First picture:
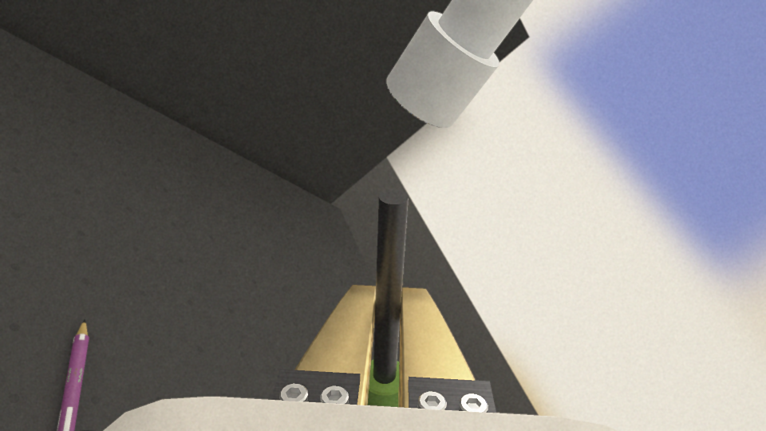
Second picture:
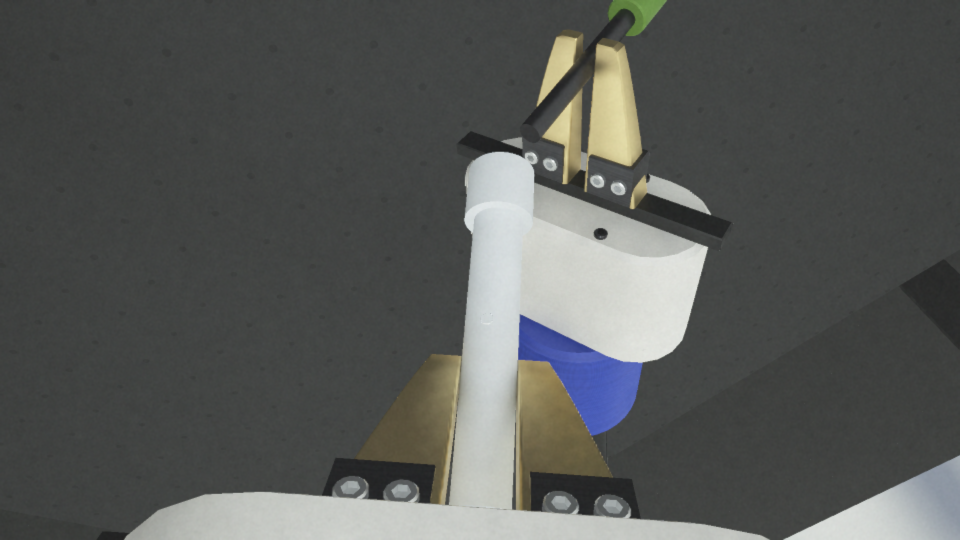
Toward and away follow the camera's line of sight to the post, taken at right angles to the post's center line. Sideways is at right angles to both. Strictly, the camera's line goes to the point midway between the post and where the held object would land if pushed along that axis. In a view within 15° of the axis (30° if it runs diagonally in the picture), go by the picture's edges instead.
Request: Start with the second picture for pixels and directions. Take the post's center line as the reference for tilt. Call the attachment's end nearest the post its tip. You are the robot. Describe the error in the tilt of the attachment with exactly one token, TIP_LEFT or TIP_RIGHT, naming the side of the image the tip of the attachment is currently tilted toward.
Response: TIP_LEFT
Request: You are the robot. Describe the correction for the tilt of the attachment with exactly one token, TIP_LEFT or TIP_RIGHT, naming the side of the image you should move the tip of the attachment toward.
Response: TIP_RIGHT
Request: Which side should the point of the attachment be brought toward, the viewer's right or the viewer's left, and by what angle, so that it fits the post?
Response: The viewer's right, 27°
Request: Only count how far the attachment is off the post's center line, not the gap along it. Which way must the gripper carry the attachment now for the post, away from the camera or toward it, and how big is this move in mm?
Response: Away from the camera, 7.1 mm.
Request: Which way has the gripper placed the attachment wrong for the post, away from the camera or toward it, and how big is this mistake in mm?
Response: Toward the camera, 7.1 mm.
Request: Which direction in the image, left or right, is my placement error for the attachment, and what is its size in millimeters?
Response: Right, 1.0 mm
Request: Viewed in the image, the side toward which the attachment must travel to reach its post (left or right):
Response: Left
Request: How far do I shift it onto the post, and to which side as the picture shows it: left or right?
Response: 1.0 mm to the left
